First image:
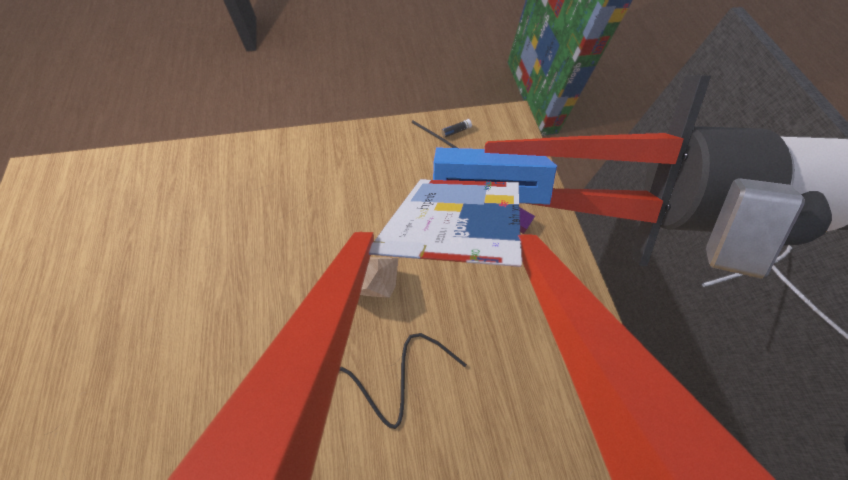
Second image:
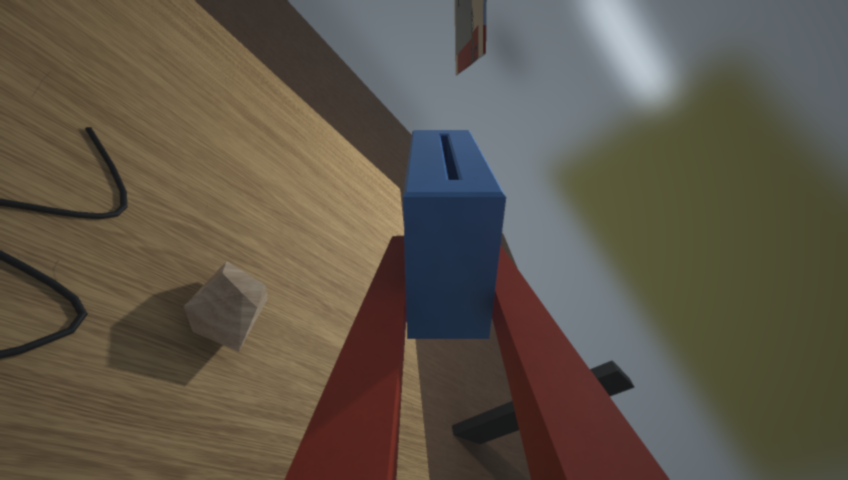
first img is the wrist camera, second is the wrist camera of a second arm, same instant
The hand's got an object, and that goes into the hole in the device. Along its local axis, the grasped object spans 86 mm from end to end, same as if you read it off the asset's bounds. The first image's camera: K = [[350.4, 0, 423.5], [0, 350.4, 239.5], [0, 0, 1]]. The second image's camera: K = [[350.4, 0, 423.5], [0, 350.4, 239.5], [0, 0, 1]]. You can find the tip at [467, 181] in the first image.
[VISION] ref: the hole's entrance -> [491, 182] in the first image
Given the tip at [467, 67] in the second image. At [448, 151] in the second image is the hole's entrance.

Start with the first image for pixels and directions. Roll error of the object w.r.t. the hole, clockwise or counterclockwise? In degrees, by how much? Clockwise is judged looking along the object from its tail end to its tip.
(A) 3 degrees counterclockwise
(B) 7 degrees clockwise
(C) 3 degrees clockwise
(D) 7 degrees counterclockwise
A
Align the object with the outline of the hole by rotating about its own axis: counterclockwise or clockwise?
Clockwise
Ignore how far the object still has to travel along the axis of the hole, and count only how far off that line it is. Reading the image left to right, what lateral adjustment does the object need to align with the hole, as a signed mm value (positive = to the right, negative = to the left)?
+13 mm
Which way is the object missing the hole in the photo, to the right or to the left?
It's missing it to the left.
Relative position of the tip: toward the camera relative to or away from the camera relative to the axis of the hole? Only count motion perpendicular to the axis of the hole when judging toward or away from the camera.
Toward
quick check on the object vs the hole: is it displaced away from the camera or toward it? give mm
toward the camera, 12 mm
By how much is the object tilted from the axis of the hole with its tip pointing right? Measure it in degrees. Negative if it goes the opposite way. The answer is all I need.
9
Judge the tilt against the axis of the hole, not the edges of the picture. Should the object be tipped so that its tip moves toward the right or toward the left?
Its tip should move toward the left.
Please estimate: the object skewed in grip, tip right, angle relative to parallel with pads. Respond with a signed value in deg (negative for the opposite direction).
12
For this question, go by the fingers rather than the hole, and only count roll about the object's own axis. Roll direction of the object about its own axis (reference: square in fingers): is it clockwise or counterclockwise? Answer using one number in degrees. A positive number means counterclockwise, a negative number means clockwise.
3
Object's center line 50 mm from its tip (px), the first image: [454, 217]
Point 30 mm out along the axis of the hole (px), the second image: [451, 49]
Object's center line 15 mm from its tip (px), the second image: [467, 16]
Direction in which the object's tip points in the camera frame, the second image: [0.05, 0.94, 0.34]
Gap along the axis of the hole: 25 mm
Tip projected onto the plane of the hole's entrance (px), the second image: [463, 140]
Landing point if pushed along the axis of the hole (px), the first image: [466, 170]
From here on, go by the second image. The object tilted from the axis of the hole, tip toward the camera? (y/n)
Yes
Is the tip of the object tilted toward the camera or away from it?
toward
